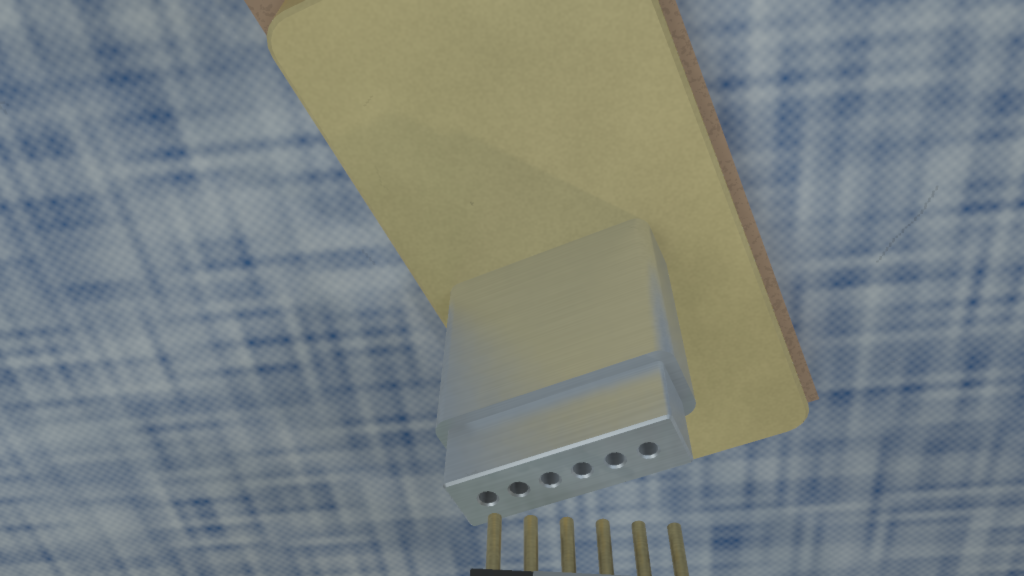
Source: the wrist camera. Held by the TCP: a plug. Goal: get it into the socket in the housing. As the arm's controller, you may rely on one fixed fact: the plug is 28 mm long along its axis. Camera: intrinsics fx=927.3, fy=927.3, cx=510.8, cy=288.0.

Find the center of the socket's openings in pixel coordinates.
[566, 475]
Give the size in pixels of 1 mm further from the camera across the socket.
4.7
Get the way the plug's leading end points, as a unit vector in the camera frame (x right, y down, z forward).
[0.01, -0.59, 0.80]
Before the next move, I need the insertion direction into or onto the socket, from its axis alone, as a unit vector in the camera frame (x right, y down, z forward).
[0.01, -0.59, 0.80]
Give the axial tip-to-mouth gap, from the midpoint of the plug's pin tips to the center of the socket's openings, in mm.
7 mm
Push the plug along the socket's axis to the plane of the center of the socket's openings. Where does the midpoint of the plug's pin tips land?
[582, 484]
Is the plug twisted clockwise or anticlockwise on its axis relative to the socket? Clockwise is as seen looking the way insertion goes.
Clockwise
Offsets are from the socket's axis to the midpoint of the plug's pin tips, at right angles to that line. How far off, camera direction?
2 mm too far from the camera.
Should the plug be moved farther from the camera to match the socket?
No
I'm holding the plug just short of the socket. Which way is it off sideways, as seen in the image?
Right.
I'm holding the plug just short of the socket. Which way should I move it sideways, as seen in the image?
Left.
